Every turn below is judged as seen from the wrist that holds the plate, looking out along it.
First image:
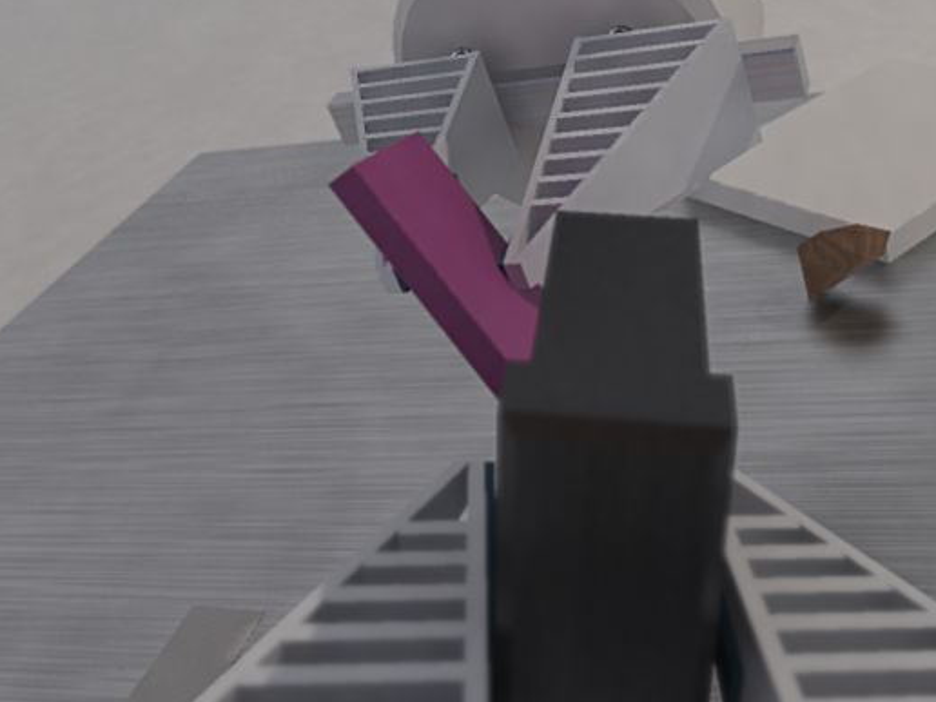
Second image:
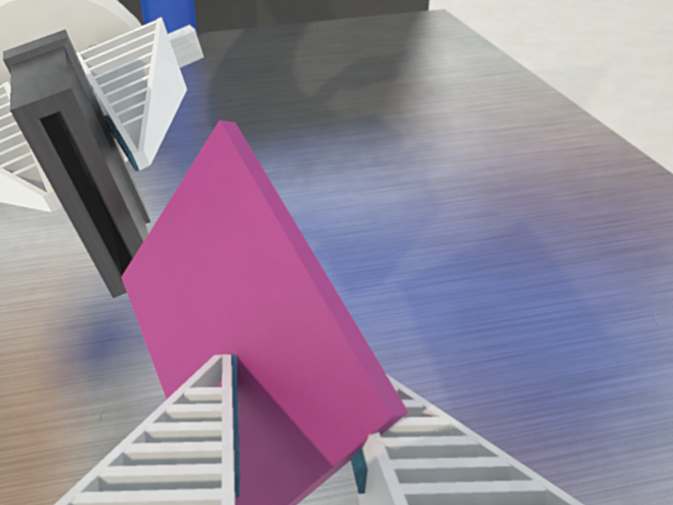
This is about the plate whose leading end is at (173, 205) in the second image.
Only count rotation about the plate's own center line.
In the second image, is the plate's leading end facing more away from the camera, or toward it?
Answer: Away
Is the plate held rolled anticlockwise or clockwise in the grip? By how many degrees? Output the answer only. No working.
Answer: 31° clockwise
